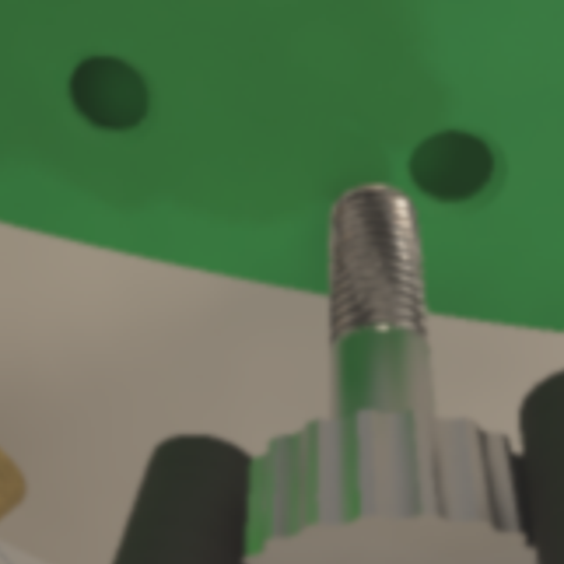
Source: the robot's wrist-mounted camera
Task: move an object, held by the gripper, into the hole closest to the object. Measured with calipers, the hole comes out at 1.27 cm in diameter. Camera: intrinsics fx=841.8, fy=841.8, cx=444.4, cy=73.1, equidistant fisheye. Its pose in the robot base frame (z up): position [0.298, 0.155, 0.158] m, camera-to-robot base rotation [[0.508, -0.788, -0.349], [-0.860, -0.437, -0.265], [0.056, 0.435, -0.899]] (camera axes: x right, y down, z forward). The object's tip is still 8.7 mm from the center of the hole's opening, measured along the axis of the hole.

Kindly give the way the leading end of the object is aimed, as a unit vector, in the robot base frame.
[0.09, 0.09, -0.99]
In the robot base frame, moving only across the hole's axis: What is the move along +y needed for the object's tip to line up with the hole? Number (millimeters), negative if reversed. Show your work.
Move right ≈ 11.3 mm, along [0.52, -0.85, 0.00]
Move farther from the camera ≈ -0.7 mm, along [-0.85, -0.52, 0.00]
y: 11.3 × -0.85 + -0.7 × -0.52 = -9.2 mm
Answer: -9.2
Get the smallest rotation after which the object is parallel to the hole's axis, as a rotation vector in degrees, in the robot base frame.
[-5, 5, 0]
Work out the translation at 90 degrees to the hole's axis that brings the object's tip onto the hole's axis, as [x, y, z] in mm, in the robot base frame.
[6.5, -9.2, 0.0]
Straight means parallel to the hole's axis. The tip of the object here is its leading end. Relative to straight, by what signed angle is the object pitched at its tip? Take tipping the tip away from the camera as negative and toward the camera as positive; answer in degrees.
+7°
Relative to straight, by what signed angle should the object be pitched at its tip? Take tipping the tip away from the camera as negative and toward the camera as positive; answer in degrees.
-7°
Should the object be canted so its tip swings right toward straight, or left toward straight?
Right
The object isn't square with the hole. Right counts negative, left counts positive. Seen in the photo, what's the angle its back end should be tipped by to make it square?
2°
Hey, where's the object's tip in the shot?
(373, 214)
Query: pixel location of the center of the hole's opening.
(452, 172)
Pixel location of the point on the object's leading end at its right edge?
(415, 211)
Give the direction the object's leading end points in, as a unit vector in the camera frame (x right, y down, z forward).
[-0.09, -0.54, 0.84]
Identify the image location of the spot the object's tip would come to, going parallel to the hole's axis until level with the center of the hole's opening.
(374, 180)
